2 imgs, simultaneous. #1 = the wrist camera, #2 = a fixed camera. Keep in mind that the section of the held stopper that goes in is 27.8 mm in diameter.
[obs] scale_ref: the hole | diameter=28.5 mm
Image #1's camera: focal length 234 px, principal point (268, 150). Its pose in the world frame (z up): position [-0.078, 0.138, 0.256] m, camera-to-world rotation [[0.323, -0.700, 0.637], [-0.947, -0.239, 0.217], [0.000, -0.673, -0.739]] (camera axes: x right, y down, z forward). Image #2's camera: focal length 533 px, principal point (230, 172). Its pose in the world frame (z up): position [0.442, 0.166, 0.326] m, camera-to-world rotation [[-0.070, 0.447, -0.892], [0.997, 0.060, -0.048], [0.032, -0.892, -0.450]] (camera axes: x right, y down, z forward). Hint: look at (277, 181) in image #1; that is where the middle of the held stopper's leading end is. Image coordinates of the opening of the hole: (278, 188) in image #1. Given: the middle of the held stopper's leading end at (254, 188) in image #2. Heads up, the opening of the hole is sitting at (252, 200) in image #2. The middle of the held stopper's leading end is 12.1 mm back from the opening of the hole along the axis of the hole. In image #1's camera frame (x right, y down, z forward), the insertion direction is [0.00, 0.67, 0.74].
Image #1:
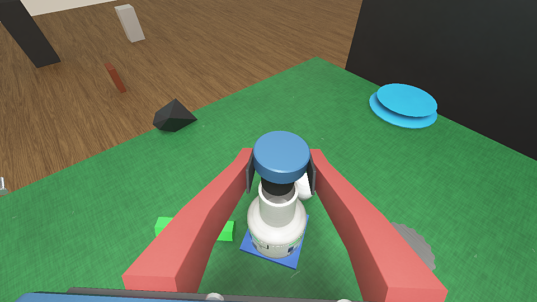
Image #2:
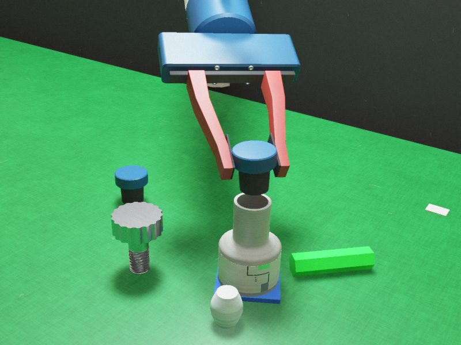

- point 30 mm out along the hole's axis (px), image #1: (279, 166)
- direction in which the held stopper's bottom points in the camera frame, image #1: [-0.05, 0.68, 0.73]
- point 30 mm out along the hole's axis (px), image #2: (254, 171)
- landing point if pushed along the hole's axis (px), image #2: (253, 200)
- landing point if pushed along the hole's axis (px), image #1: (277, 190)

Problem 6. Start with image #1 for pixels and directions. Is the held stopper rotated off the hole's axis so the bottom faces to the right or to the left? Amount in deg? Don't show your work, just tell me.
left, 3°

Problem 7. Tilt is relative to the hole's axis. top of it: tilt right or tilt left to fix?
left

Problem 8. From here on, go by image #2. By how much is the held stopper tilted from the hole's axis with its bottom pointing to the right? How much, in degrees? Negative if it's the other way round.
3
